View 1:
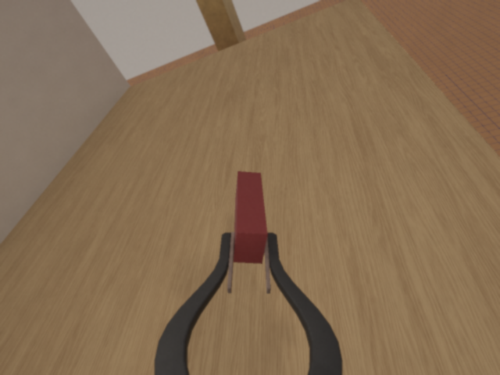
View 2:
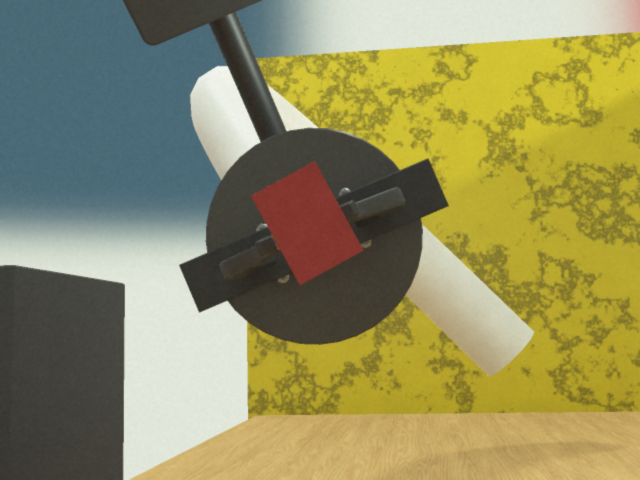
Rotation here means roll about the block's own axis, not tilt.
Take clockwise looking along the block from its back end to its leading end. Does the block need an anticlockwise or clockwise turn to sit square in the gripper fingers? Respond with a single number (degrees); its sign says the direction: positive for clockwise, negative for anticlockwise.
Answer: -5
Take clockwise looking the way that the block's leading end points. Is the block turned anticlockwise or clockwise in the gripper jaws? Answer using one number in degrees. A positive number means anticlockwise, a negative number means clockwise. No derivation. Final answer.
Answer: -5
